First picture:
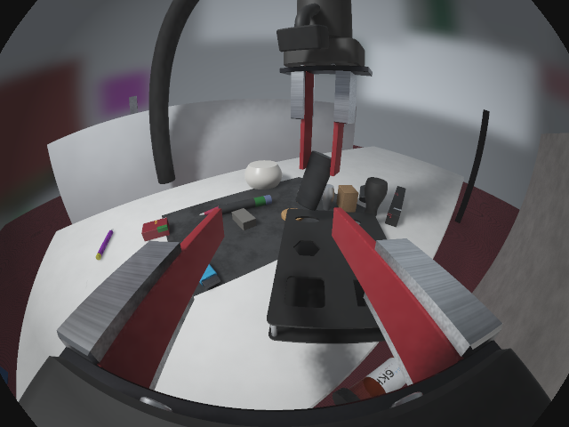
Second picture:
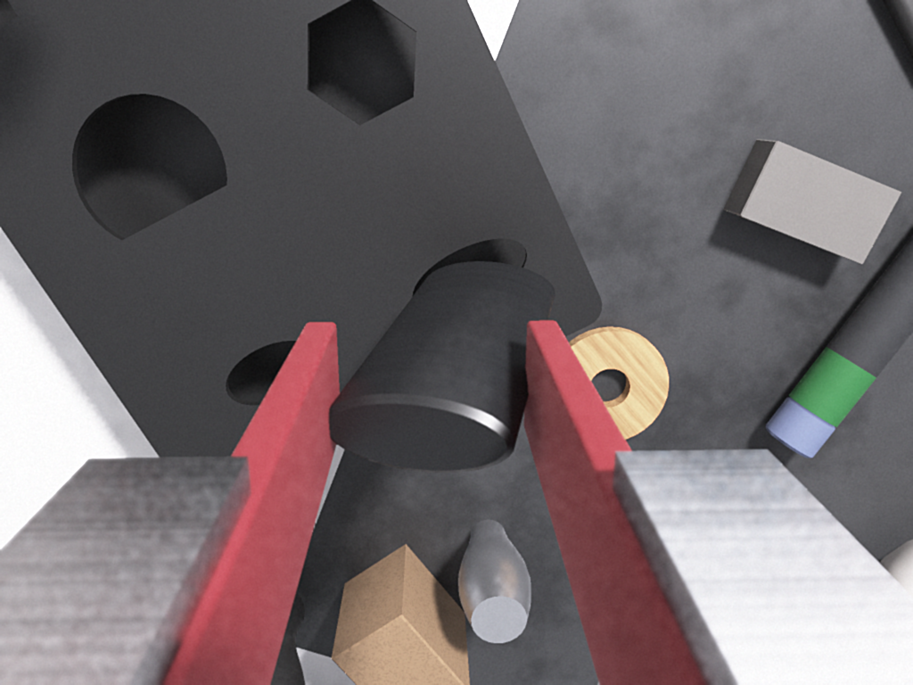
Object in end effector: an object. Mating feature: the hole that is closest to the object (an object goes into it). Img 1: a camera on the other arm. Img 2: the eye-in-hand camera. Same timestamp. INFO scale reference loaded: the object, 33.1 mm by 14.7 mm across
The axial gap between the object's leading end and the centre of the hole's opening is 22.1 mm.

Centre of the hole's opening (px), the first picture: (307, 219)
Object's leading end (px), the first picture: (305, 205)
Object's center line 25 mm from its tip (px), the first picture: (311, 188)
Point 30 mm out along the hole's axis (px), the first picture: (308, 200)
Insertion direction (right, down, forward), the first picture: [-0.01, 0.87, 0.50]
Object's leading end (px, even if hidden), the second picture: (489, 288)
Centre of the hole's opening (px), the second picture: (469, 276)
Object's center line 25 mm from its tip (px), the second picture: (470, 326)
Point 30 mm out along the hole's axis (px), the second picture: (475, 303)
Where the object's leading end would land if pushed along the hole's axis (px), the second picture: (483, 269)
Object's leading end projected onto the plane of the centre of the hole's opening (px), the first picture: (304, 219)
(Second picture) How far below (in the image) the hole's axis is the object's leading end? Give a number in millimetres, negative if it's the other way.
-2.0
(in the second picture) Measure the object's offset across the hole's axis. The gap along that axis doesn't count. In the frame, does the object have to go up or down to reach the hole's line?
It has to go down in the frame.
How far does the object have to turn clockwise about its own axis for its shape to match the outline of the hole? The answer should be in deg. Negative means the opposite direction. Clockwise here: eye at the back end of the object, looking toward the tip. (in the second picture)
-26
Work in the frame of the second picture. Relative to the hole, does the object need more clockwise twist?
No.
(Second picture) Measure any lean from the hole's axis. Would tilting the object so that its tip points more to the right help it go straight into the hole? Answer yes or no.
no
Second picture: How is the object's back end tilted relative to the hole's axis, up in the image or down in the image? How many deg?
7° down
